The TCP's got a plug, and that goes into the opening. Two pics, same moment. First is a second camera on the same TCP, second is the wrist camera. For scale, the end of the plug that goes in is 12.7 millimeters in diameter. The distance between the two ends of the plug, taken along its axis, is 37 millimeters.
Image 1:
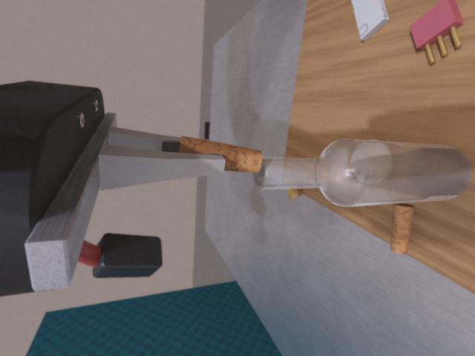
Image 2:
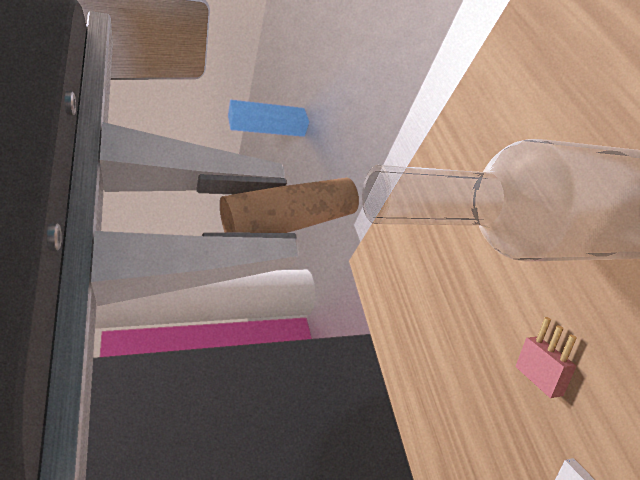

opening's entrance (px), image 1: (258, 173)
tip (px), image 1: (258, 162)
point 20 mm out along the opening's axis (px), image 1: (221, 173)
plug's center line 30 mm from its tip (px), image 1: (195, 152)
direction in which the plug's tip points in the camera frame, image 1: [0.98, 0.13, 0.17]
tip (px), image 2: (349, 195)
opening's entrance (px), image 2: (374, 194)
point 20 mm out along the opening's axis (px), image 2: (306, 191)
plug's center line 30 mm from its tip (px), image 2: (252, 216)
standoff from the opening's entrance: 3.7 mm
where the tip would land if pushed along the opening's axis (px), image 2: (360, 196)
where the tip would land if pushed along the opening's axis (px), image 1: (265, 162)
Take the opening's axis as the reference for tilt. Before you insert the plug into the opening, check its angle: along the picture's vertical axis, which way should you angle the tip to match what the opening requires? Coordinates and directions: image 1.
Up
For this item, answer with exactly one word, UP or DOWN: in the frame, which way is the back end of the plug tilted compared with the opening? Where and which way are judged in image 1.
UP
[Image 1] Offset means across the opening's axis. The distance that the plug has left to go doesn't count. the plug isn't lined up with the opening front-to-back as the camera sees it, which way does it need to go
back, away from the camera
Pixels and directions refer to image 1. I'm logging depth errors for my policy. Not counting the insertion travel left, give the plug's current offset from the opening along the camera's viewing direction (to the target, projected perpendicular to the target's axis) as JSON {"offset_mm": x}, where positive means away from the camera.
{"offset_mm": -7.1}
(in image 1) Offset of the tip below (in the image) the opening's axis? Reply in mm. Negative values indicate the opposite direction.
-5.4
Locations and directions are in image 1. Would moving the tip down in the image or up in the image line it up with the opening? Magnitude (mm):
down, 5.4 mm
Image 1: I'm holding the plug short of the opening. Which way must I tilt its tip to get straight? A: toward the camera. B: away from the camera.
B
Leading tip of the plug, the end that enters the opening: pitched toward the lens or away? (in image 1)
Toward the lens
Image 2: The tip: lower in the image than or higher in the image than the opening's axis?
lower
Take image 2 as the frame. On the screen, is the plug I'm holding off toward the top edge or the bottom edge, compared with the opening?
bottom
